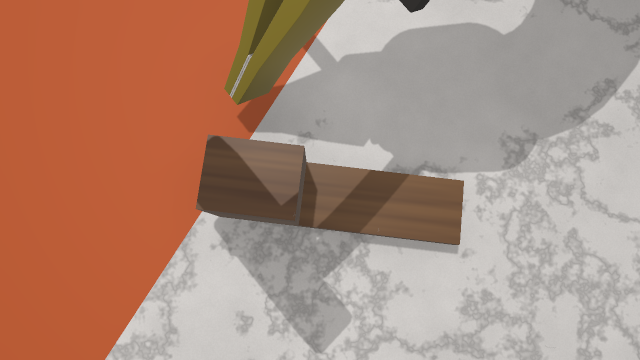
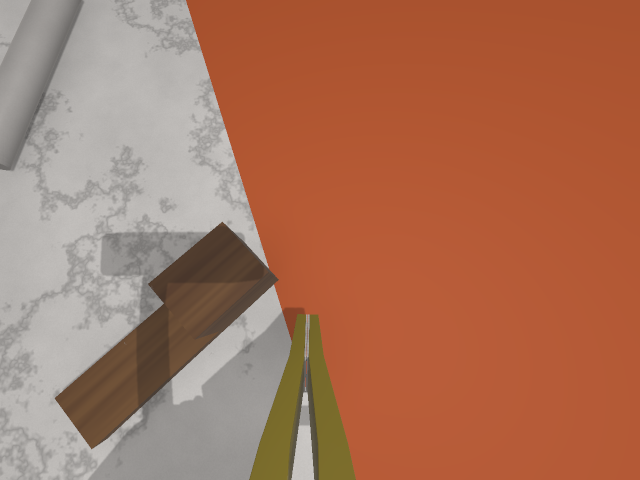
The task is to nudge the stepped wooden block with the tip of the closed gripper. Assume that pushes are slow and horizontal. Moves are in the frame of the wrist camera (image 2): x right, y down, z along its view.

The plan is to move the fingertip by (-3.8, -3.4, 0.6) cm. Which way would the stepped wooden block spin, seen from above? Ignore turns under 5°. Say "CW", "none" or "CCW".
CCW
